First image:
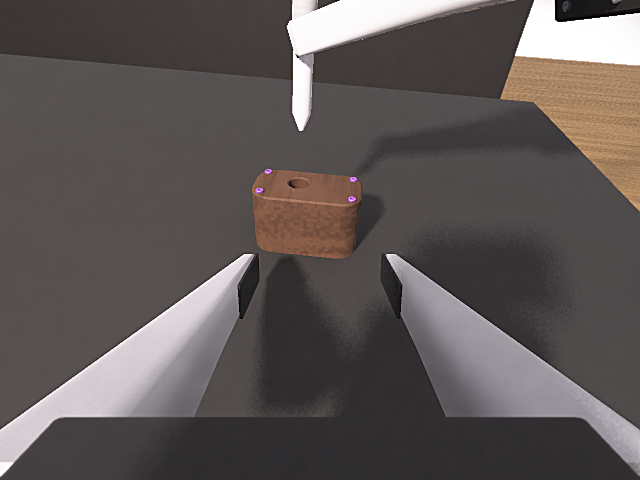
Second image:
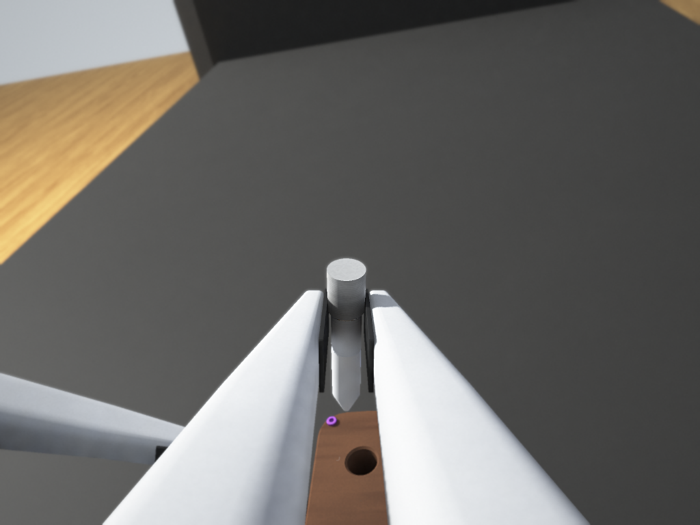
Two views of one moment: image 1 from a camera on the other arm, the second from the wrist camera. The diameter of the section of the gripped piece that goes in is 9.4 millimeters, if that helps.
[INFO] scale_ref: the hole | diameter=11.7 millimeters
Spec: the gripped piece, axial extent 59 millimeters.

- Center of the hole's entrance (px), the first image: [298, 182]
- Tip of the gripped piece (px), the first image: [301, 130]
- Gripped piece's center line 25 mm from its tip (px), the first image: [302, 77]
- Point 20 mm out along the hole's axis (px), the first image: [298, 149]
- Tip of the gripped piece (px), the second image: [346, 408]
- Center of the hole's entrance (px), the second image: [361, 460]
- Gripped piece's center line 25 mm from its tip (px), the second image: [346, 355]
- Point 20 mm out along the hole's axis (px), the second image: [352, 426]
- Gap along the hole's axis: 31 mm
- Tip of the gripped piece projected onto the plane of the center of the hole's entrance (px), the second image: [361, 463]
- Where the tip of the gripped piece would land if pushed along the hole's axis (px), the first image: [300, 182]
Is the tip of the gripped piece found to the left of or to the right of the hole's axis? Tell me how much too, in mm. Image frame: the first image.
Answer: 1 mm right
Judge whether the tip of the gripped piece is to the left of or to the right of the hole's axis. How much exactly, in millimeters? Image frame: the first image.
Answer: 1 mm right
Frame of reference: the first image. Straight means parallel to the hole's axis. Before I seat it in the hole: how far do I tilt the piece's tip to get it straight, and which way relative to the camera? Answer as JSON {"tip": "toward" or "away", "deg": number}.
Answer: {"tip": "away", "deg": 11}
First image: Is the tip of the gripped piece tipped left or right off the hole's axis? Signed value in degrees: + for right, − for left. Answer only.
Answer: -1
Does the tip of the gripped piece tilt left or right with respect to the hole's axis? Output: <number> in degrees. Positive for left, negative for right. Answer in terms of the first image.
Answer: 1
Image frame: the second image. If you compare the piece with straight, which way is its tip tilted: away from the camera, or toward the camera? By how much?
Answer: Away from the camera, 3 degrees
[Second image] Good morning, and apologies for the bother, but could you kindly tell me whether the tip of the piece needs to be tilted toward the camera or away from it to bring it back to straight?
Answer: Toward
